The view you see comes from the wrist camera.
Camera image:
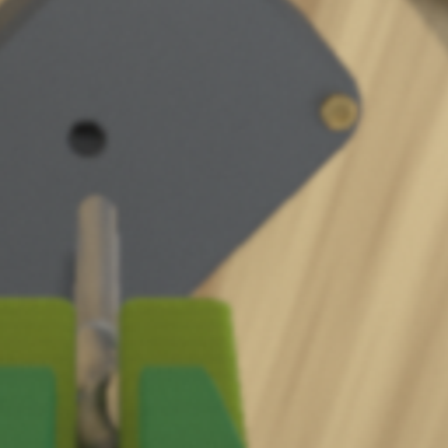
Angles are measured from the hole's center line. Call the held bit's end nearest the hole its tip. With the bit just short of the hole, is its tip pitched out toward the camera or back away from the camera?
Out toward the camera
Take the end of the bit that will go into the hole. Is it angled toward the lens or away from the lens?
Toward the lens
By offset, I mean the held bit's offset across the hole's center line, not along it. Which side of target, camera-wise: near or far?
Near.
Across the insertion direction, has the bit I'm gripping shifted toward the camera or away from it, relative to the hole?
It has shifted toward the camera.
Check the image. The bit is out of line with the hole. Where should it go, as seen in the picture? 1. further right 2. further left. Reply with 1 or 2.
2
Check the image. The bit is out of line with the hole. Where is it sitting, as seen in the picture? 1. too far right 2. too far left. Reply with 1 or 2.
1
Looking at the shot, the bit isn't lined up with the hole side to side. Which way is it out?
Right
